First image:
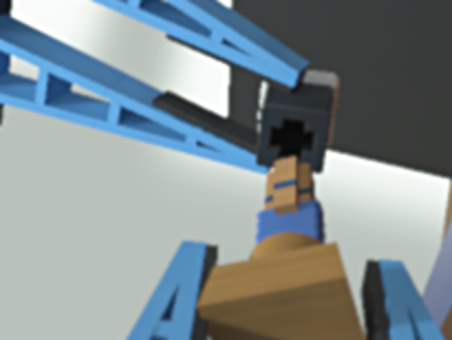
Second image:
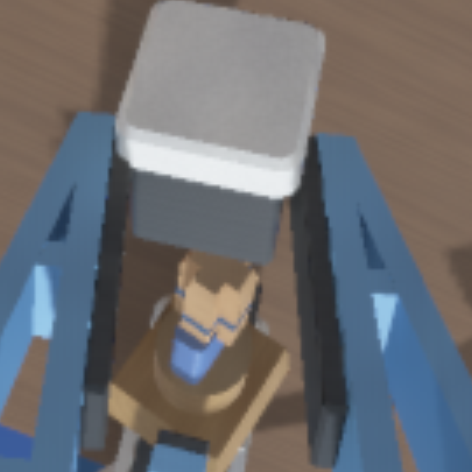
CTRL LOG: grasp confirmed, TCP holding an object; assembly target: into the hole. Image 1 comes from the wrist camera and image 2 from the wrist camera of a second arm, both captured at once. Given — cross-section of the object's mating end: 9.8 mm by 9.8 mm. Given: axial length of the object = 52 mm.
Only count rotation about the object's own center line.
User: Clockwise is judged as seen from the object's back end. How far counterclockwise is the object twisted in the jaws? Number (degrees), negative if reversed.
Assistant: 21.2
